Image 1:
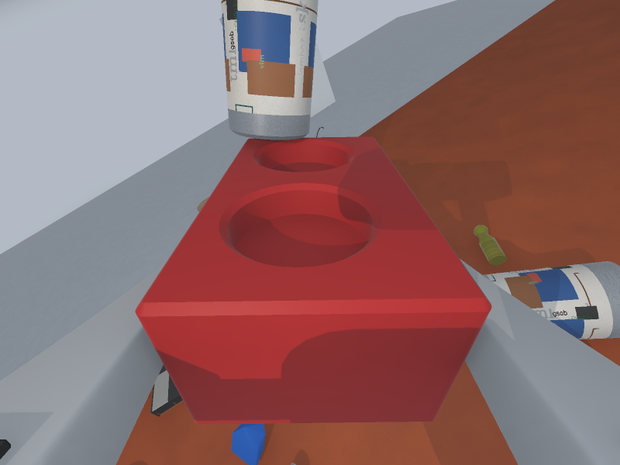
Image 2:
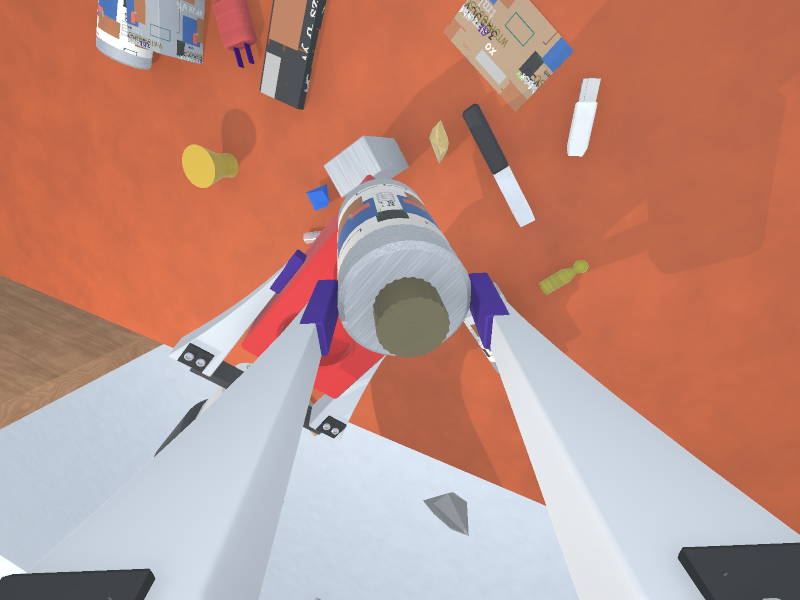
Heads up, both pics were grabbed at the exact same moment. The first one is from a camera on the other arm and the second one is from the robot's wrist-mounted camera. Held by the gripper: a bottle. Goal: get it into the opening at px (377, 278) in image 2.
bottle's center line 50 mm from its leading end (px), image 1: x=270, y=23
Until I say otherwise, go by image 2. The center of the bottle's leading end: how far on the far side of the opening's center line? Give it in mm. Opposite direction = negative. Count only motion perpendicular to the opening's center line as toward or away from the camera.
-33.8
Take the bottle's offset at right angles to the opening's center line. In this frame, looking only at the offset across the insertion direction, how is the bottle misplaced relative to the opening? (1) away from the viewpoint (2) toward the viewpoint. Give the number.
2
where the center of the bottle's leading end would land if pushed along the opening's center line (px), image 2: x=382, y=220
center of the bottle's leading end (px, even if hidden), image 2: x=382, y=222
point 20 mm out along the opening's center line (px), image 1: x=302, y=109
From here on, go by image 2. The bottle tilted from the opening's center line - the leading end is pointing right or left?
left
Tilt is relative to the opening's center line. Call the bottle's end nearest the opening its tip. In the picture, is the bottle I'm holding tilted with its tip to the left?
Yes
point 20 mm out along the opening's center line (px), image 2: x=376, y=297
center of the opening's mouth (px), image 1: x=303, y=153
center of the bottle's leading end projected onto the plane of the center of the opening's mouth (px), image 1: x=270, y=138
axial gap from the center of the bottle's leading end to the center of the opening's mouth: 3.1 mm
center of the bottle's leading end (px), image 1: x=269, y=132
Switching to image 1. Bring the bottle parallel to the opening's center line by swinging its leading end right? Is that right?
yes
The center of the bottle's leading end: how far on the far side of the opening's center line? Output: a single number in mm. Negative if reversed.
29.2
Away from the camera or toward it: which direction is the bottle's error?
Away from the camera.
